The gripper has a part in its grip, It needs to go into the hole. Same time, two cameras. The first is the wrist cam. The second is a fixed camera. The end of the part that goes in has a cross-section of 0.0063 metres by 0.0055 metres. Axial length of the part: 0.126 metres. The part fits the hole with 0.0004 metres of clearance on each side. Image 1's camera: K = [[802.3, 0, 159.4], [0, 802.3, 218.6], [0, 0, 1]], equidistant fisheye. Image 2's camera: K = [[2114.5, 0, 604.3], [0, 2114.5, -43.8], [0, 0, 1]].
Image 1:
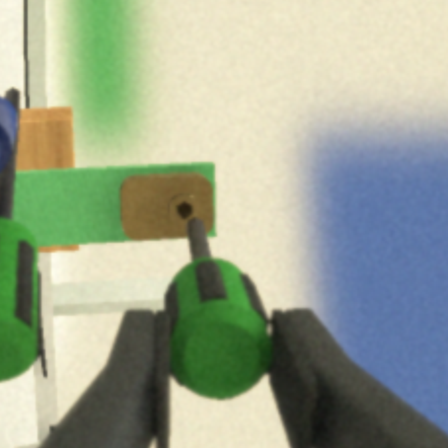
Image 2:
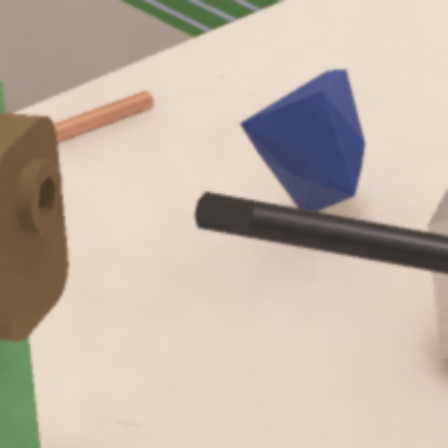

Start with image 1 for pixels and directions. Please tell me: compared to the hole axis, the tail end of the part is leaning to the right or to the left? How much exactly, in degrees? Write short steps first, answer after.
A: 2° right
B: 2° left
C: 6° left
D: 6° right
Leading end at (194, 225)
50 mm back along its center line: (202, 261)
If it were straight, that would be at (219, 261)
The difference has a component of 17.5 px to the left
At about 3.43 px/mm, that's 17.5 / 3.43 = 5.1 mm
Its tail end leans asin(5.1 / 50) = 6° that way, so its leading end points to the right
Final answer: C
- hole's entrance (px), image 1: (184, 210)
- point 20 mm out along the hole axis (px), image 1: (191, 221)
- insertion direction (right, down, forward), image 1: [-0.10, -0.20, 0.97]
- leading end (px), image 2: (199, 209)
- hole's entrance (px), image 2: (47, 196)
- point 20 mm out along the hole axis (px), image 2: (158, 206)
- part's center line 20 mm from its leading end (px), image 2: (314, 230)
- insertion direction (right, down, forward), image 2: [-0.98, -0.06, 0.17]
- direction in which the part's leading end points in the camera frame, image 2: [-0.98, -0.16, 0.14]
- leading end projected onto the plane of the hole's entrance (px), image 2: (47, 196)
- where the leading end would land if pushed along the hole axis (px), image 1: (184, 210)
